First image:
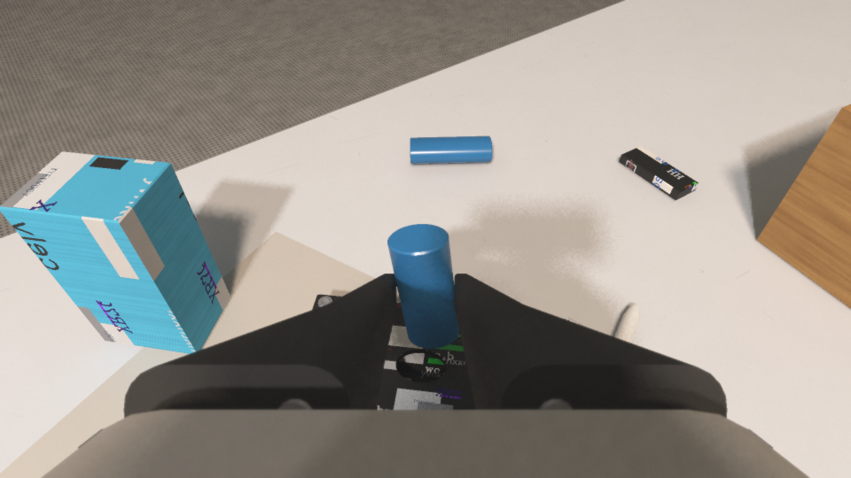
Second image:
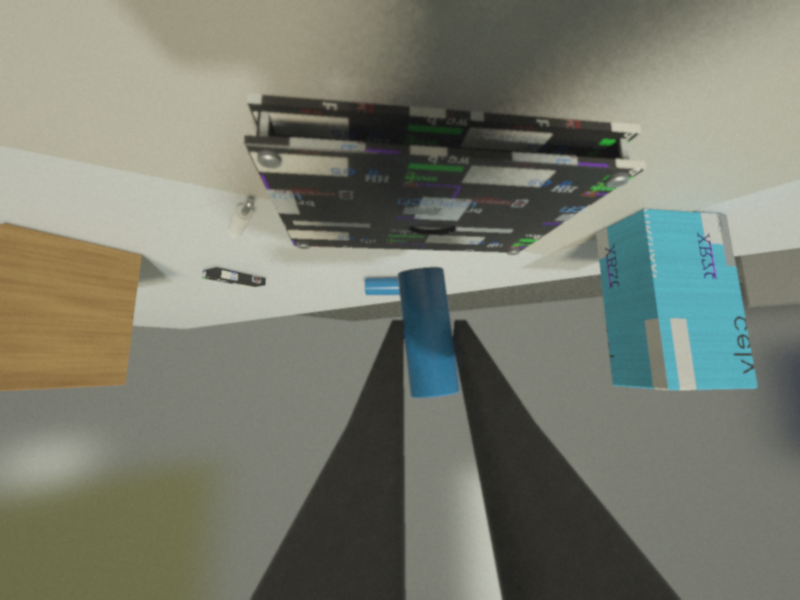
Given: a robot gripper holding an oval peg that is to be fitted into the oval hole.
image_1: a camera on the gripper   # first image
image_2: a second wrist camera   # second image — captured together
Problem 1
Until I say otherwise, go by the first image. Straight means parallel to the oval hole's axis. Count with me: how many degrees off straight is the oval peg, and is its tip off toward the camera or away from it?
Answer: 2.3 degrees, toward the camera.
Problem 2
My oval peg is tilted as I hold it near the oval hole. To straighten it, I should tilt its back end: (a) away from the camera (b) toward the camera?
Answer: b
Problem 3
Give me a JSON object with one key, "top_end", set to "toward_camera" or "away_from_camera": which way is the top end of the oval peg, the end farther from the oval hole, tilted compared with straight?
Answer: {"top_end": "away_from_camera"}
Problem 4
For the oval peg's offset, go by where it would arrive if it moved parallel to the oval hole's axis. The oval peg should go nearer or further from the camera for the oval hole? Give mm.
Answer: Nearer, 3.9 mm.
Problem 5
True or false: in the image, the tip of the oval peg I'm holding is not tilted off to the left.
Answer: True
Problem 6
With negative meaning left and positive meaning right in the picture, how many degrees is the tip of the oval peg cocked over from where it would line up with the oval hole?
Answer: 5.8°
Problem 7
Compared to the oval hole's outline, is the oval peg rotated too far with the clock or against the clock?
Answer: against
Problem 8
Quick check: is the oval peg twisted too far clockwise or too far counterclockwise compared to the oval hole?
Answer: counterclockwise
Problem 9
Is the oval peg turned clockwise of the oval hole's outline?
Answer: No.
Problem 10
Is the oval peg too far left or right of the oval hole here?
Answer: right
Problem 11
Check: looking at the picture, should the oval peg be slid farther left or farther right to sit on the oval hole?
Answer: Farther left
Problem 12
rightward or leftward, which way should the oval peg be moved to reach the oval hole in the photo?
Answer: leftward
